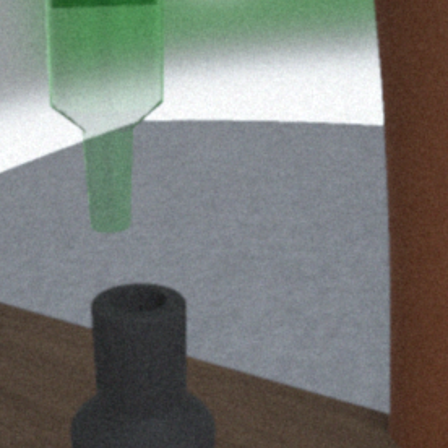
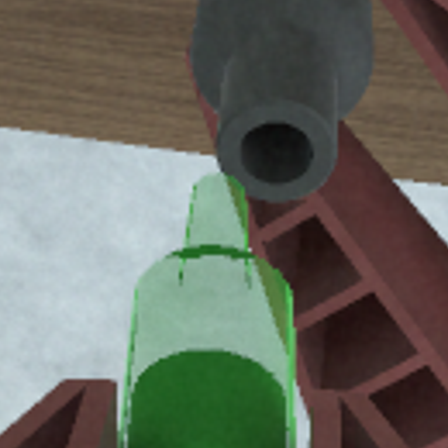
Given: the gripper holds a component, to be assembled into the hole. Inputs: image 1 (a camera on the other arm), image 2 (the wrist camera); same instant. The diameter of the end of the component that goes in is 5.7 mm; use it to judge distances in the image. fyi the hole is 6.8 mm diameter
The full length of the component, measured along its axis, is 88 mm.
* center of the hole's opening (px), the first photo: (138, 299)
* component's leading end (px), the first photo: (110, 226)
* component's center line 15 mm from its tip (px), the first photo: (106, 100)
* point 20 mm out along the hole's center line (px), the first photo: (134, 129)
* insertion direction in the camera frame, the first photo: [0.00, 0.89, 0.46]
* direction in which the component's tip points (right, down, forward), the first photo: [0.00, 0.86, 0.50]
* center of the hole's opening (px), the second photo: (276, 153)
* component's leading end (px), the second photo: (218, 194)
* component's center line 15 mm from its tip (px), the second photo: (213, 309)
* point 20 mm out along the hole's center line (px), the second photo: (268, 289)
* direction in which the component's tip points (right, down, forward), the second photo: [-0.01, -0.53, 0.85]
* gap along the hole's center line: 8.0 mm
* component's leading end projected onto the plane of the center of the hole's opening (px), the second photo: (224, 144)
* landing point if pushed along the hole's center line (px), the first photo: (113, 288)
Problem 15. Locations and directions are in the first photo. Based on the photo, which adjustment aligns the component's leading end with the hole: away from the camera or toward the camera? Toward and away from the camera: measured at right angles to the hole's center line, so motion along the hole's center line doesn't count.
toward
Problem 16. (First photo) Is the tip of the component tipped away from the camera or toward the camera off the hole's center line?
away
